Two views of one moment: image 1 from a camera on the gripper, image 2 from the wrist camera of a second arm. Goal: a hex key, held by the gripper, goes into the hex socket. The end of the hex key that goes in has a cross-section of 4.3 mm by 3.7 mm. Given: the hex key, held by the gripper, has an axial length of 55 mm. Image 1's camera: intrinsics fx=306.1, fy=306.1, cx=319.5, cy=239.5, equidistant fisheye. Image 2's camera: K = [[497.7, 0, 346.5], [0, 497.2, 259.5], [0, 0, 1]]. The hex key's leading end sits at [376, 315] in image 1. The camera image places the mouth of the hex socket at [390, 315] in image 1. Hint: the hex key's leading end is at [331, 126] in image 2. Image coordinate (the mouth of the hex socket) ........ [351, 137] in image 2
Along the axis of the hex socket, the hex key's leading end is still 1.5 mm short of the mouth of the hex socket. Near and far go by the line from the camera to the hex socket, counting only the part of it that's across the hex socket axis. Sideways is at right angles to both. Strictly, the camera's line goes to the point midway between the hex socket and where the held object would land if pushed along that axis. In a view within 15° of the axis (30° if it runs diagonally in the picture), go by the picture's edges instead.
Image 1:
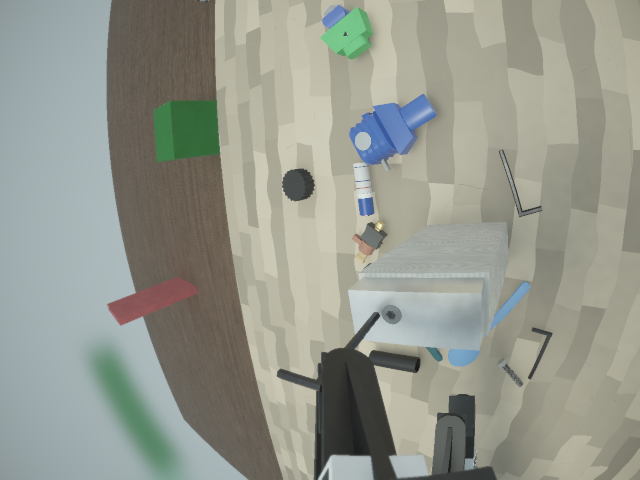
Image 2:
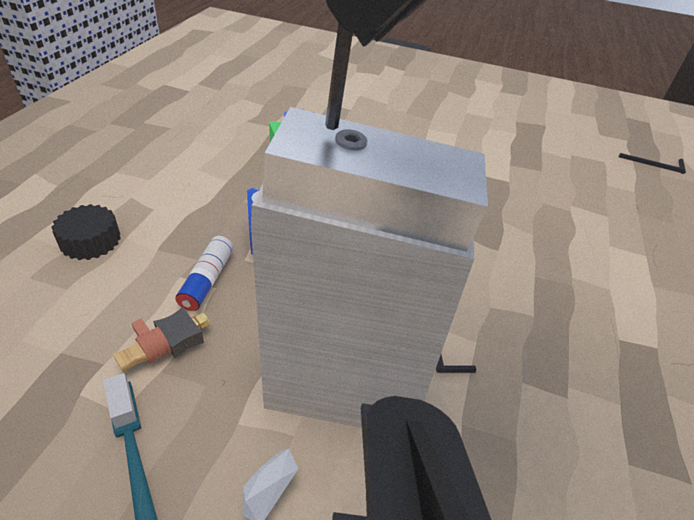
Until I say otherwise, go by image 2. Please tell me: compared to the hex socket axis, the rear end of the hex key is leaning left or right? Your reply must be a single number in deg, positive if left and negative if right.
1

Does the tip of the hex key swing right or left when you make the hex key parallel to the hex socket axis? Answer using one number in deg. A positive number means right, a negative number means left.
-1

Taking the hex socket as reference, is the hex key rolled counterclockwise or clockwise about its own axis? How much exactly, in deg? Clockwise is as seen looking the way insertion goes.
Hard to tell from this view: probably between 19° clockwise and 10° counterclockwise. I'd look again from closer, or from another side.

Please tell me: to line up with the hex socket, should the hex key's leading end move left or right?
right

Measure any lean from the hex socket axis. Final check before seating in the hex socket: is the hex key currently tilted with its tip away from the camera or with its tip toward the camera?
It is tilted with its tip 4° away from the camera.

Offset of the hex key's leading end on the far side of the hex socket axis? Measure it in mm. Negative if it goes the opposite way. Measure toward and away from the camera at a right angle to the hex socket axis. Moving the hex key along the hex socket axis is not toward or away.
1.2
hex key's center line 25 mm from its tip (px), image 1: [353, 344]
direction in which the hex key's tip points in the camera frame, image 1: [0.54, -0.32, 0.78]
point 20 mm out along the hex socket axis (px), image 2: [364, 75]
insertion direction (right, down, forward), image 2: [-0.17, 0.70, 0.69]
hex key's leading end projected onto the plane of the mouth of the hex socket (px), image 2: [330, 131]
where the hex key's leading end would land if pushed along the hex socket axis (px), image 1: [377, 313]
